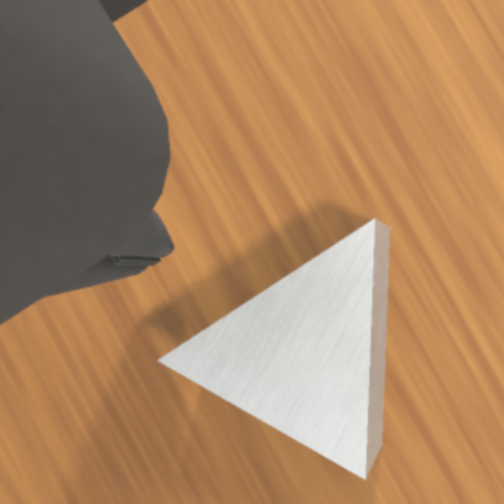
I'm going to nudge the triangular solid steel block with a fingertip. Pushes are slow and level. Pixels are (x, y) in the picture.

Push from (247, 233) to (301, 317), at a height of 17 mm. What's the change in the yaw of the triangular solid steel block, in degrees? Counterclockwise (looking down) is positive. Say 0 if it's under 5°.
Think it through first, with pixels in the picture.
In the picture, it goes mostly down.
The center of mass is at (314, 344).
The push's line passes through the center of mass.
Pushing down, through the center of mass, slides it with almost no turn.
Answer: 0
